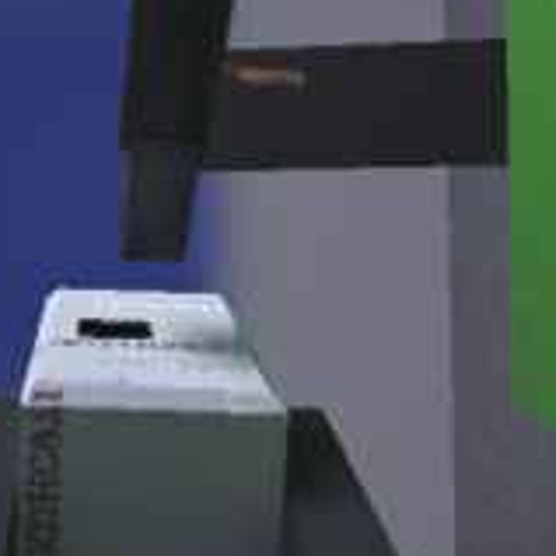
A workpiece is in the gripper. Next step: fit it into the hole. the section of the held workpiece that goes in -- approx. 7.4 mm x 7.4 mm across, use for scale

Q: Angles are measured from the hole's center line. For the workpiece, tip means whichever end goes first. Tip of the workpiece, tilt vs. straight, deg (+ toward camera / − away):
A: -30°
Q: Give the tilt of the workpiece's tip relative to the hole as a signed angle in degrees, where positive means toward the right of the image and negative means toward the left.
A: -3°
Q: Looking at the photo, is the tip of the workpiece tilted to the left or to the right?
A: To the left.
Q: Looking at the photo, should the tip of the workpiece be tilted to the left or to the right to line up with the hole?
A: To the right.
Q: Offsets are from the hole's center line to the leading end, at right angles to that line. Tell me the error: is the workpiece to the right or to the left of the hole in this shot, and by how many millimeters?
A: To the right, 3.9 millimeters
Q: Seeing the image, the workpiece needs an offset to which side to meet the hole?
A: The left
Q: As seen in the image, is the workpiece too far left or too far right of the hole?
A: Too far right
